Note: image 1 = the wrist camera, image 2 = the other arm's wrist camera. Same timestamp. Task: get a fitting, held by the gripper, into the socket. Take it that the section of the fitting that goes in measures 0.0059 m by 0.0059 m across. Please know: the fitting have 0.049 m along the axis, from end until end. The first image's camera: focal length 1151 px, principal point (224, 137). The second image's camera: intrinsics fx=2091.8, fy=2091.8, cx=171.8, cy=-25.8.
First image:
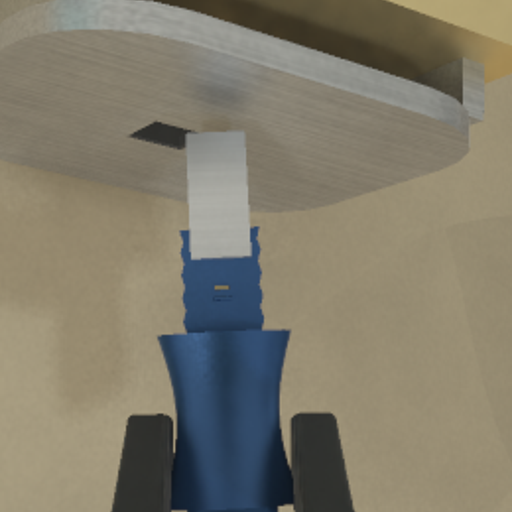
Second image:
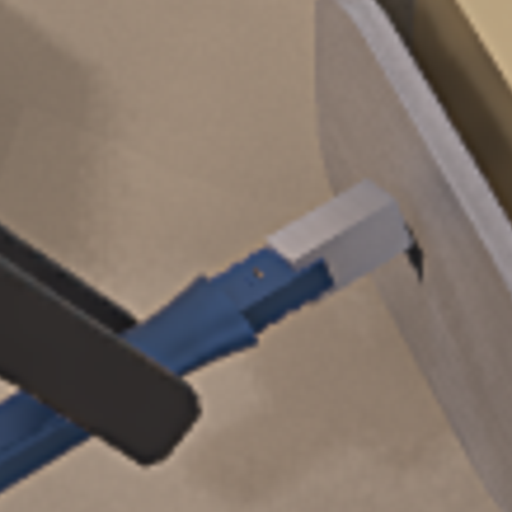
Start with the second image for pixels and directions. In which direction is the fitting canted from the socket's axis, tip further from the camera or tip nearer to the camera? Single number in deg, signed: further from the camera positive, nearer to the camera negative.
2.7
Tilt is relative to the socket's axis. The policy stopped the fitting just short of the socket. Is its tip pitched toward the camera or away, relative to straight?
Its tip is pitched away from the camera.
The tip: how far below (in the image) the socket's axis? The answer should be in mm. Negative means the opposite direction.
-3.8
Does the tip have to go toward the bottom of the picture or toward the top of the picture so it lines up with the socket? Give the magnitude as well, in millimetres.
down, 3.8 mm
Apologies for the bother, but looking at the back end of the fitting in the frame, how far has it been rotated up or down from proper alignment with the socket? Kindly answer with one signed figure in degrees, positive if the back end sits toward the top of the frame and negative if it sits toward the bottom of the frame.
-8.8°
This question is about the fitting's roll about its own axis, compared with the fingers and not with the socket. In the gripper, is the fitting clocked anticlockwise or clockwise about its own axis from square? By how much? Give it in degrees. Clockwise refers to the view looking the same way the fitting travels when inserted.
clockwise, 1.0°
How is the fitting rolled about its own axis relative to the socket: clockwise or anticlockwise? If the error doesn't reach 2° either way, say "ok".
anticlockwise
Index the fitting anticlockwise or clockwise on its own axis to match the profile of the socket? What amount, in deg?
clockwise, 30.7°
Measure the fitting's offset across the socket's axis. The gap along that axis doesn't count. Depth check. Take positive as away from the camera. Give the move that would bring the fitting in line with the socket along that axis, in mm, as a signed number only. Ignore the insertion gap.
+8.6
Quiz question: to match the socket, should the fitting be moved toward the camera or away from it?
Away from it
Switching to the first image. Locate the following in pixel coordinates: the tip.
(215, 138)
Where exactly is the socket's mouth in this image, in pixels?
(168, 136)
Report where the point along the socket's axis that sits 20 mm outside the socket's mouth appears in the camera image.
(151, 319)
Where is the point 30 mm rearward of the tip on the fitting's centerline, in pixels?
(229, 442)
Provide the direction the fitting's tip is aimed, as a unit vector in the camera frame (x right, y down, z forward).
[-0.05, -0.97, 0.22]
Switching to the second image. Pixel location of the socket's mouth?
(408, 243)
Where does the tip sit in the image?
(390, 211)
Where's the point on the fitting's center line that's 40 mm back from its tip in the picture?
(49, 417)
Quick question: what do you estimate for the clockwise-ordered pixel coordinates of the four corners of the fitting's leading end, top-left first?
(368, 177), (396, 198), (414, 245), (385, 223)
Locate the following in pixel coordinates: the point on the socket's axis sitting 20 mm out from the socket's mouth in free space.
(234, 315)
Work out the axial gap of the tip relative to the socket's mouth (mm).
2.4 mm
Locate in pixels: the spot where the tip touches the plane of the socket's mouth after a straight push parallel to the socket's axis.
(412, 202)
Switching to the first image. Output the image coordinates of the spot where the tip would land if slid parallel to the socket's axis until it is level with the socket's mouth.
(216, 115)
